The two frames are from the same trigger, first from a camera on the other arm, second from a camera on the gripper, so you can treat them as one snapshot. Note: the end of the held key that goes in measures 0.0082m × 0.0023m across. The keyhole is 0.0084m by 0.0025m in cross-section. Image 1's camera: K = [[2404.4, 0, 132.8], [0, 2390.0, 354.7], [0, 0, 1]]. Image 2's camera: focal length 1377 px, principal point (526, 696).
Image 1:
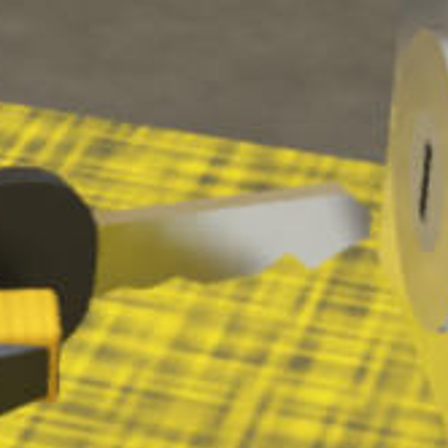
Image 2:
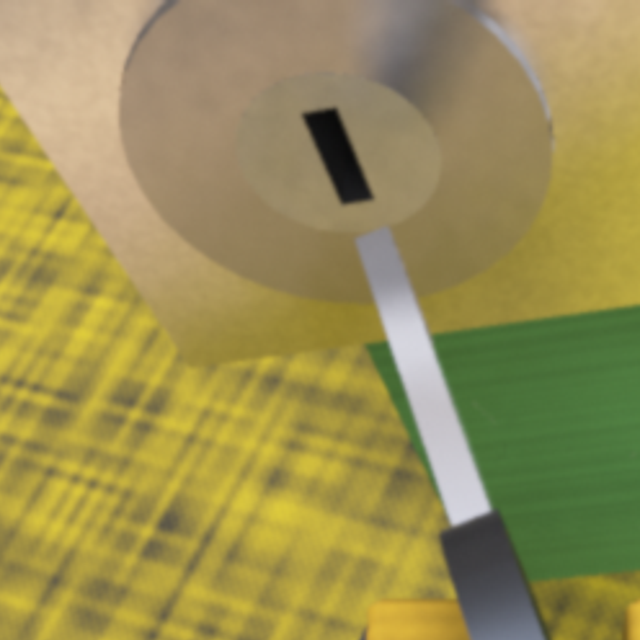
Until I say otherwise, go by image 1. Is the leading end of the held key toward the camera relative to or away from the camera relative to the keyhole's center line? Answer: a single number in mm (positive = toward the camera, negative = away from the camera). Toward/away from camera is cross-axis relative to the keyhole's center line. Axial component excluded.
0.7
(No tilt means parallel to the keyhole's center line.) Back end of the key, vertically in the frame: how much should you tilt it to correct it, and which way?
5°, up
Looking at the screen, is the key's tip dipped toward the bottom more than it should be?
No
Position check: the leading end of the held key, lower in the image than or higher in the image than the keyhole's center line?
lower
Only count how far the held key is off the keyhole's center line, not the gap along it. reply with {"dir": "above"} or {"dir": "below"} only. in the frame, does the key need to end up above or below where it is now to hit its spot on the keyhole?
{"dir": "above"}
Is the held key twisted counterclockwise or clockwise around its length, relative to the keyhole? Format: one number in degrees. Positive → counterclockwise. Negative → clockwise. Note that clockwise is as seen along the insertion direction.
1
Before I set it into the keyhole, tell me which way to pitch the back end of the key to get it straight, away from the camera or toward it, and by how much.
Away from the camera by 17°
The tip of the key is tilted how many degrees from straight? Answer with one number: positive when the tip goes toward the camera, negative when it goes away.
-17°
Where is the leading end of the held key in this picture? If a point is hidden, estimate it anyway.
(364, 220)
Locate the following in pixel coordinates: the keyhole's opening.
(425, 181)
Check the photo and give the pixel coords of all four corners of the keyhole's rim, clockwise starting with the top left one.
(427, 137), (432, 149), (424, 225), (419, 212)
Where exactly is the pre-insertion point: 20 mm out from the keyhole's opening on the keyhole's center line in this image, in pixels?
(223, 188)
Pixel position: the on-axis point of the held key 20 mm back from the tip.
(179, 246)
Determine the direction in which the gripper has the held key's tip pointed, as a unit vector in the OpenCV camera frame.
[0.91, -0.14, 0.39]
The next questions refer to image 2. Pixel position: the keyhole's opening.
(339, 157)
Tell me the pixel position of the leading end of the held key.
(380, 250)
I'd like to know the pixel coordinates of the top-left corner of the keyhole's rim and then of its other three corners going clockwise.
(300, 112), (336, 106), (375, 199), (341, 204)
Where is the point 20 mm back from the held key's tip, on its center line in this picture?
(452, 455)
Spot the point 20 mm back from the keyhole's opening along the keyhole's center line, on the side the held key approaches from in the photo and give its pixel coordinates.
(320, 389)
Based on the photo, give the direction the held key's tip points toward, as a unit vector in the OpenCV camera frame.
[-0.28, -0.80, 0.53]
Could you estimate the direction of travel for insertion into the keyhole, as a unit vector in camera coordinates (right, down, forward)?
[0.00, -0.90, 0.43]
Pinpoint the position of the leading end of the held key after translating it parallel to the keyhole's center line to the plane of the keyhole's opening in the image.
(384, 182)
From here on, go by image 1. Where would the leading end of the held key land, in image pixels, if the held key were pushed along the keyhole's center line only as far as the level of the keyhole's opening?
(428, 218)
